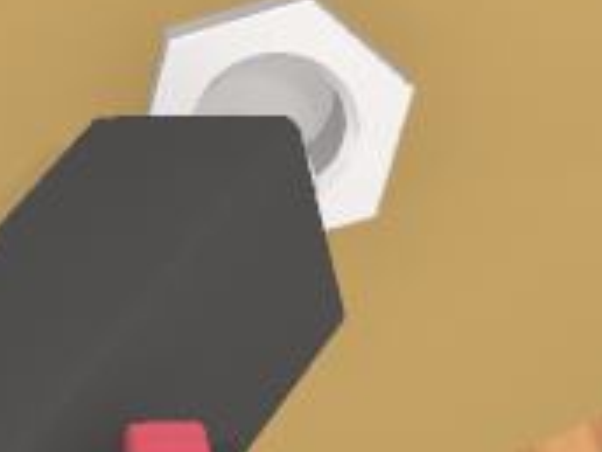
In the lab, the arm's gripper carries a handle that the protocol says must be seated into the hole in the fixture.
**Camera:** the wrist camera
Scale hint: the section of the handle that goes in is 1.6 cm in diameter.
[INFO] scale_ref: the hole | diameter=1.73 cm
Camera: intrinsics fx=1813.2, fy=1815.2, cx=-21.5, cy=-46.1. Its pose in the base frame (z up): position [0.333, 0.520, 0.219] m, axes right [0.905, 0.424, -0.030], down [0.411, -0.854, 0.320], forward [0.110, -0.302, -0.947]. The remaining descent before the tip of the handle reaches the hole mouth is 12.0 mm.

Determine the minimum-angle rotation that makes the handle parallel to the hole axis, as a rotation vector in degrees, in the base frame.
[-19, 23, 0]

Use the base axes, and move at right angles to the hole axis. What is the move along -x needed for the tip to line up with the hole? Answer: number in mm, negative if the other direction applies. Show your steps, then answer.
Move right ≈ 3.5 mm, along [0.74, 0.67, 0.00]
Move farther from the camera ≈ 1.4 mm, along [0.67, -0.74, 0.00]
x: 3.5 × 0.74 + 1.4 × 0.67 = 3.5 mm
So: -3.5

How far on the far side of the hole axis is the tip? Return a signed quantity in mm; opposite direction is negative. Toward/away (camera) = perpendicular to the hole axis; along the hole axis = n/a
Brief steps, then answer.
Tip at (254, 172), hole at (274, 131)
Gap along the axis ≈ 12.0 mm
Pushed straight in, it lands at (242, 128)
Its miss has a component of 10.8 px closer to the camera
Scale that way ≈ 7.7 px/mm
Offset = 10.8 / 7.7 = 1.4 mm
So: -1.4

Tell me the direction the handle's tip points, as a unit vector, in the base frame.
[0.39, 0.32, -0.87]

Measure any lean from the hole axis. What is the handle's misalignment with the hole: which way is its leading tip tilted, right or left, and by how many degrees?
Right, 30 degrees

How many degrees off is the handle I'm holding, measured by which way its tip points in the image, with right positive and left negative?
30°

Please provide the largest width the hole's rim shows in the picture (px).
146 px

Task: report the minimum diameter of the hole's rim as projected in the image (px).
132 px

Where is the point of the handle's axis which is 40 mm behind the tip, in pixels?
(89, 373)

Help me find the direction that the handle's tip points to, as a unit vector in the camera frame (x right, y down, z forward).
[0.51, -0.39, 0.77]

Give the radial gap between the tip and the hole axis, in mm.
3.8 mm
